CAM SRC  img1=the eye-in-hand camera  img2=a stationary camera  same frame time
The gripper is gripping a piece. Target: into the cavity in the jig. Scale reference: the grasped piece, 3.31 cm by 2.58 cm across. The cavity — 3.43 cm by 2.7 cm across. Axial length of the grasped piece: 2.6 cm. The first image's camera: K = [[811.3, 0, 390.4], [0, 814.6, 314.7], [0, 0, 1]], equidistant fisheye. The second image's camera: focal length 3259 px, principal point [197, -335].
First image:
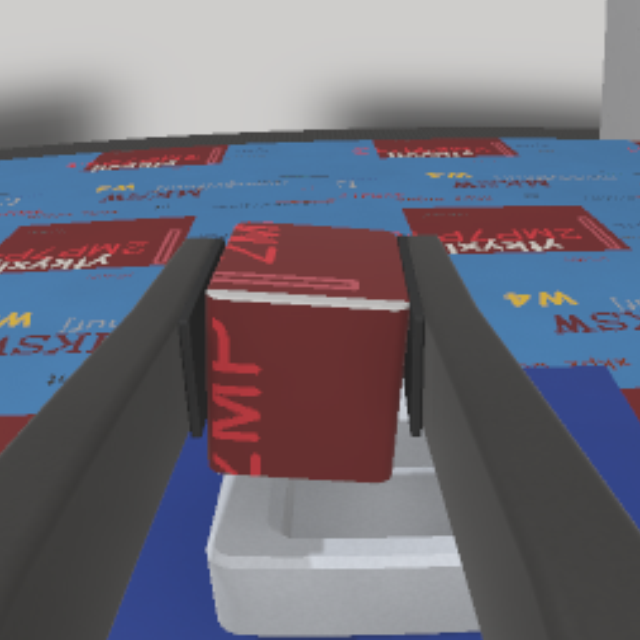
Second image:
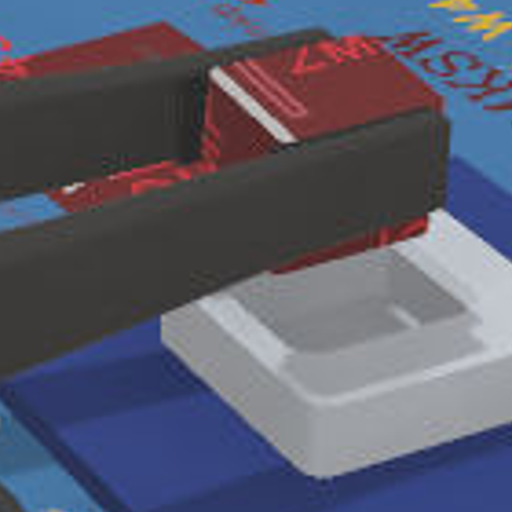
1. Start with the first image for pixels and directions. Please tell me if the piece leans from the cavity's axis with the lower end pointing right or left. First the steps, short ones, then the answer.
Lower end at [304, 419]
20 mm back along its center line: [310, 298]
If it were straight, that would be at [297, 298]
The difference has a component of 12.5 px right
At about 6.95 px/mm, that's 12.5 / 6.95 = 1.8 mm
Its top leans asin(1.8 / 20) = 5° that way, so its lower end points left
Answer: left

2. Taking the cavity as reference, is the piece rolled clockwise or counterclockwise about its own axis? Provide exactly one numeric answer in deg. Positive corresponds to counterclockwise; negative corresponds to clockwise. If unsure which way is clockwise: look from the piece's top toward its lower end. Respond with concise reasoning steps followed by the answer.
Across its lower end, its midline runs from [221, 414] to [387, 424]
Matched to the cavity, that would run from [221, 413] to [387, 424]
So it's rolled about 1° counterclockwise
Answer: 1

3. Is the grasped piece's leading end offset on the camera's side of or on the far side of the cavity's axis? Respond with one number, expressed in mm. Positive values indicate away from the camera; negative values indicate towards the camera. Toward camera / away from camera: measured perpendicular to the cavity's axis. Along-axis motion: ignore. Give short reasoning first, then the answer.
The first image: lower end at [304, 419], cavity at [370, 463]
The second image: lower end at [312, 216], cavity at [347, 289]
Let g be the gap along the axis, d the offset away from the first image's camera, and s the offset to the right in the first image
s ≈ -10.3 mm
In the first image it looks 6.9 mm out along the axis: 0.84 g + 0.55 d + 0.03 s = 6.9
In the second image it looks -6.9 mm across the axis (right is positive): 0.8 d + 0.6 s = -6.9
Solving: g = 9.2 mm, d = -0.9 mm
Answer: -0.9

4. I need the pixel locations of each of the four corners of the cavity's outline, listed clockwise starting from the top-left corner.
[294, 412], [444, 409], [467, 526], [279, 530]

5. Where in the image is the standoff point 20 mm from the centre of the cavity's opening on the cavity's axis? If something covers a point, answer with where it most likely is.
[369, 351]

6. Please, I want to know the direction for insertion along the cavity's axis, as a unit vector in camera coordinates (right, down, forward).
[0.00, 0.92, 0.39]

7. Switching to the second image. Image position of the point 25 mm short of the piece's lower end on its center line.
[327, 91]

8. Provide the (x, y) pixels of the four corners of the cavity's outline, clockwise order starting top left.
[220, 276], [387, 231], [476, 302], [305, 350]

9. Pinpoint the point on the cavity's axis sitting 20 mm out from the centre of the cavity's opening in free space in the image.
[354, 184]

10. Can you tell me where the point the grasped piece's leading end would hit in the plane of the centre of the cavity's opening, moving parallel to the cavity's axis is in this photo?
[309, 263]

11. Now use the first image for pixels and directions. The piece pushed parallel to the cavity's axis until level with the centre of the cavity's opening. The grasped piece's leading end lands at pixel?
[306, 468]
